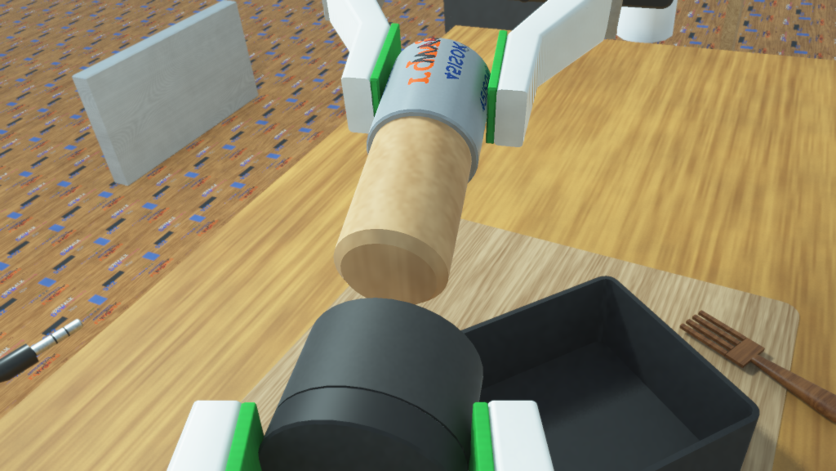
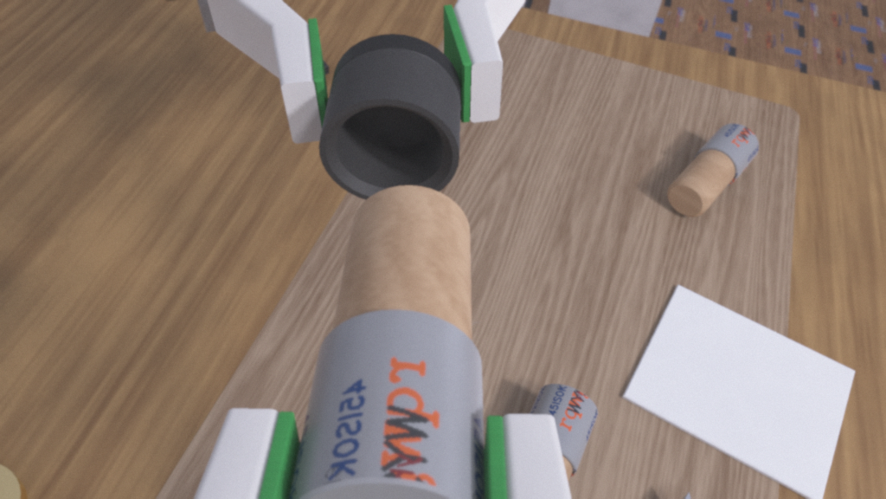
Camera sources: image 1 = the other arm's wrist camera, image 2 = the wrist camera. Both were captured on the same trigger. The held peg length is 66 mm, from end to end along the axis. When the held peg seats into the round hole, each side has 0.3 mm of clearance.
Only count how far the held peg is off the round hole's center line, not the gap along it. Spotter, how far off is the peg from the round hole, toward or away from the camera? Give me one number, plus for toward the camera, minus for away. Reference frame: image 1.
-2 mm

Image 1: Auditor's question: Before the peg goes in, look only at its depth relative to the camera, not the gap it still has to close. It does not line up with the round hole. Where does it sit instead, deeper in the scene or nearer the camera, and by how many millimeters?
Deeper in the scene, 2 mm

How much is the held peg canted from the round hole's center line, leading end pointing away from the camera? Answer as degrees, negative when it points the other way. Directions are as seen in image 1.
+9

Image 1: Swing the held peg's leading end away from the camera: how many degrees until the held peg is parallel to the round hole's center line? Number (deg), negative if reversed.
-9

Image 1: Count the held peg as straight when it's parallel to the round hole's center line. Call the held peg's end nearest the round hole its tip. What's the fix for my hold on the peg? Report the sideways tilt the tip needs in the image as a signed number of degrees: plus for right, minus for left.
-3°
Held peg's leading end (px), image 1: [388, 276]
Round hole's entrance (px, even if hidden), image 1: [394, 362]
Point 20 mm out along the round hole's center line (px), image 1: [417, 285]
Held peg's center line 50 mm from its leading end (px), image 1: [431, 120]
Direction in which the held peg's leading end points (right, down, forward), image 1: [-0.19, 0.74, -0.65]
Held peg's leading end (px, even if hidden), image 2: [411, 227]
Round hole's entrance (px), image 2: [389, 155]
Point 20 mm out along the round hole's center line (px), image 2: [381, 221]
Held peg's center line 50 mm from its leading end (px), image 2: [394, 435]
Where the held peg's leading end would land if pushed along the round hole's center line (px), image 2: [417, 156]
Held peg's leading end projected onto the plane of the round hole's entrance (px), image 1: [360, 357]
